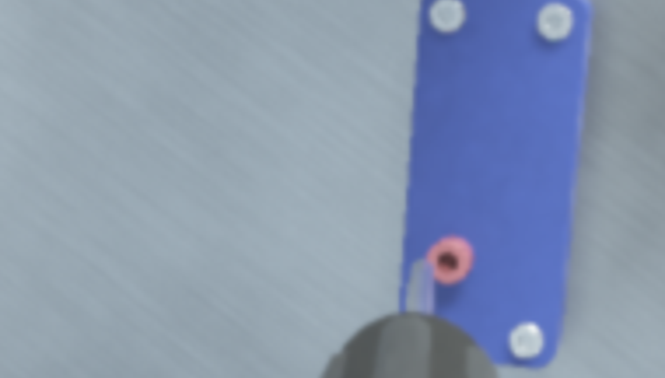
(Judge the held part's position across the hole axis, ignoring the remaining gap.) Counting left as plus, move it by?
-1.4 mm
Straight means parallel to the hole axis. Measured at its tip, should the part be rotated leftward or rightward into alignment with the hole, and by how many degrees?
Rightward, 10°
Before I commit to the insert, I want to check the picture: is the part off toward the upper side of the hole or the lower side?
It's off toward the upper side in the picture.
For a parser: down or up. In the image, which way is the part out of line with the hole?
up
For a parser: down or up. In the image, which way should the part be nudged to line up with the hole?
down
